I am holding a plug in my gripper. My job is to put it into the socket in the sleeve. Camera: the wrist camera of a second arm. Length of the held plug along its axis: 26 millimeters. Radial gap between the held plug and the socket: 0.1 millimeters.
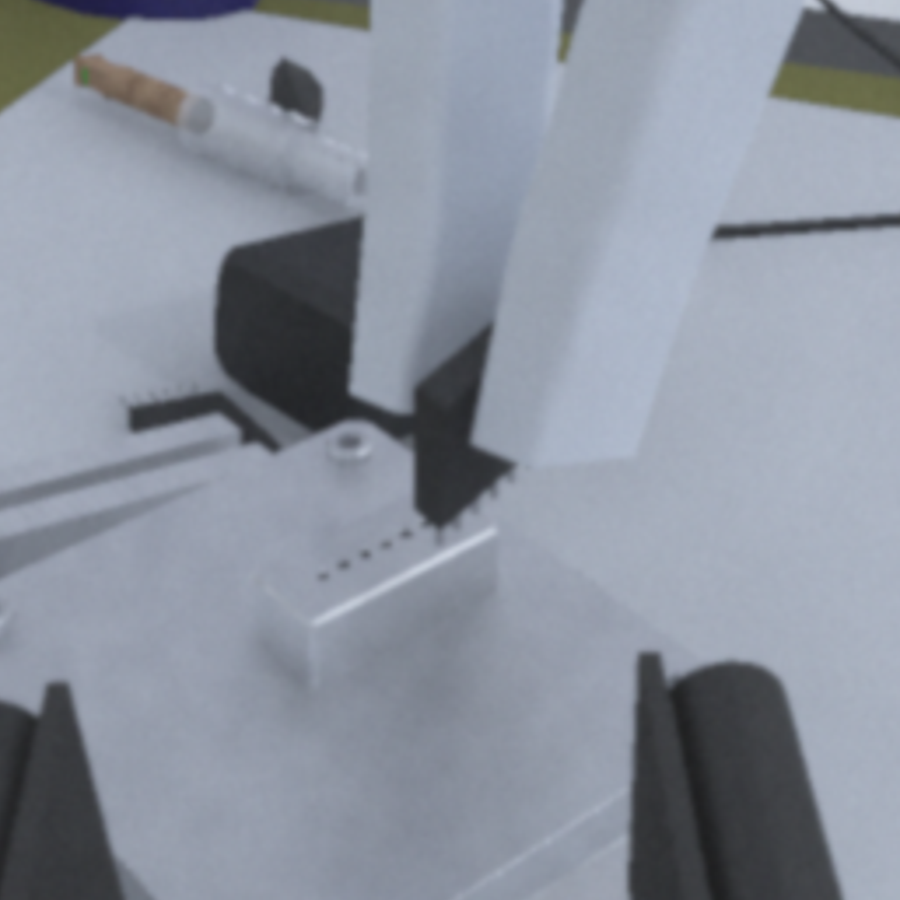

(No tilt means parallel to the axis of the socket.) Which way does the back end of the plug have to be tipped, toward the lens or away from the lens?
Away from the lens

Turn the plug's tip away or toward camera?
toward

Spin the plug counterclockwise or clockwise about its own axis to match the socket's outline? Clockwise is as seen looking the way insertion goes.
clockwise

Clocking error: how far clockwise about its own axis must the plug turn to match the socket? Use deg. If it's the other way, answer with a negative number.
7

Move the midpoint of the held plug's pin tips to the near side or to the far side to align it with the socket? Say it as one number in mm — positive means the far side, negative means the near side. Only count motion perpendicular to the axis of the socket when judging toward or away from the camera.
-2.5

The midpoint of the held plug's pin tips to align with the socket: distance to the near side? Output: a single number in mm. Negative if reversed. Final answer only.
2.5

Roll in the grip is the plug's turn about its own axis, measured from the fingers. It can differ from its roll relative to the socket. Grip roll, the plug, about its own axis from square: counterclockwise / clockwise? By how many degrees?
clockwise, 3°

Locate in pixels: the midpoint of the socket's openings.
(375, 548)

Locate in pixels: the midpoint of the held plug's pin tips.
(484, 502)

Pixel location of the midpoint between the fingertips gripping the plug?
(489, 422)

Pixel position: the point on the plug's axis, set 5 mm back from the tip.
(486, 475)

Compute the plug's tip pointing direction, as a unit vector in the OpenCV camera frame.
[0.01, 0.49, 0.87]

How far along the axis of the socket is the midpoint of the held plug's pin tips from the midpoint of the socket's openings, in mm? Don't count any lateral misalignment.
3.3 mm

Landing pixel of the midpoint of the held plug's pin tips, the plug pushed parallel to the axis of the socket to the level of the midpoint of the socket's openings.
(484, 529)

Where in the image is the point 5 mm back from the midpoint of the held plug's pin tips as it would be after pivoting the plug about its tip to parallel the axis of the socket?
(484, 460)

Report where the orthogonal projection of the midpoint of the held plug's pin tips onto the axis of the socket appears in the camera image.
(373, 521)

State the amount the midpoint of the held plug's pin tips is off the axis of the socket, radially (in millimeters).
11.0 mm
